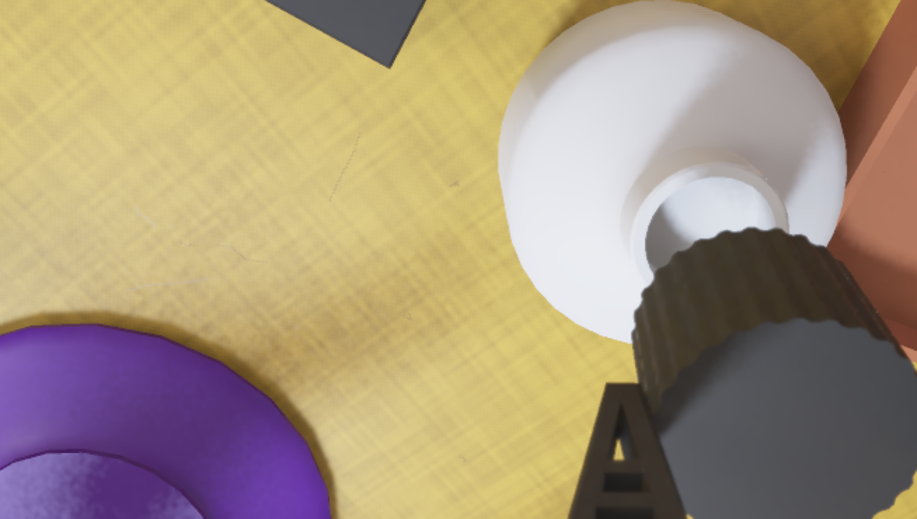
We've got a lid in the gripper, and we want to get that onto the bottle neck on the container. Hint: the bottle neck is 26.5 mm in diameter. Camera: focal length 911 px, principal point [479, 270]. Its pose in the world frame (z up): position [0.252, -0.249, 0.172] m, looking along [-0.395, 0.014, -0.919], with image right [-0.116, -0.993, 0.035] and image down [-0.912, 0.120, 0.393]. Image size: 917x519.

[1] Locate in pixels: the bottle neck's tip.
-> [710, 240]
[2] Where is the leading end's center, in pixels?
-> [745, 331]
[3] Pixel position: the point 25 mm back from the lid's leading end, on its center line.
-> [787, 436]
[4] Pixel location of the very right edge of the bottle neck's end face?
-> [786, 239]
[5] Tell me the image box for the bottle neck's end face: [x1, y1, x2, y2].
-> [634, 166, 786, 309]
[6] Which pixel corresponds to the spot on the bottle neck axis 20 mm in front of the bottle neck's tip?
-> [747, 290]
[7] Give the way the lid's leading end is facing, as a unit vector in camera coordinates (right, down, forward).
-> [0.07, -0.43, 0.90]
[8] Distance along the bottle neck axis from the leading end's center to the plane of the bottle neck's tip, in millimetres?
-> 25.4 mm
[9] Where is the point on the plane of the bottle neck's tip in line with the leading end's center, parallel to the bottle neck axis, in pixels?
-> [699, 261]
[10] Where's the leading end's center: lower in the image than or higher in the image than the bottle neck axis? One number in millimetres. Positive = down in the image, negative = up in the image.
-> 3.8
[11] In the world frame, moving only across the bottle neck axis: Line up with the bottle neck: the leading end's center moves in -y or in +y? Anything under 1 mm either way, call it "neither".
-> -y
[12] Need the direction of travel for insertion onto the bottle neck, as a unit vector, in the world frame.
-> [0.00, 0.00, -1.00]
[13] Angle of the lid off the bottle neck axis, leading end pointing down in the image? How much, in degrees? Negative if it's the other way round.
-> -2
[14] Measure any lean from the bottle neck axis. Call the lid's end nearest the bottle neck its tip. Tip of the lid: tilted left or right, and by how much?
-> Right by 6°
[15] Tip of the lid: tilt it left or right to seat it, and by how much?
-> Left by 6°
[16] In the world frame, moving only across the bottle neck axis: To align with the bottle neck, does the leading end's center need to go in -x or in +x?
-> +x
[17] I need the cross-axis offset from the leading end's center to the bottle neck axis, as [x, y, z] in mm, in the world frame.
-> [3.6, -1.9, 0.0]
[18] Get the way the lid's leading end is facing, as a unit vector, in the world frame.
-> [0.03, -0.11, -0.99]
